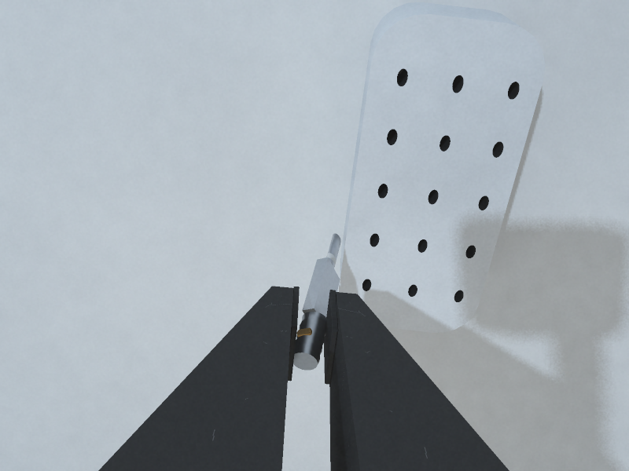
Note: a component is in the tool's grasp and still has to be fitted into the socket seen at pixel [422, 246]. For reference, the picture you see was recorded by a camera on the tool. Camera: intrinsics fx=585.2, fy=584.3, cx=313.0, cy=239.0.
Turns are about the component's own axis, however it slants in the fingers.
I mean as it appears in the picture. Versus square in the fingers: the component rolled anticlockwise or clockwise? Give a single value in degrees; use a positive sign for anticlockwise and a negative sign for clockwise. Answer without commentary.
30
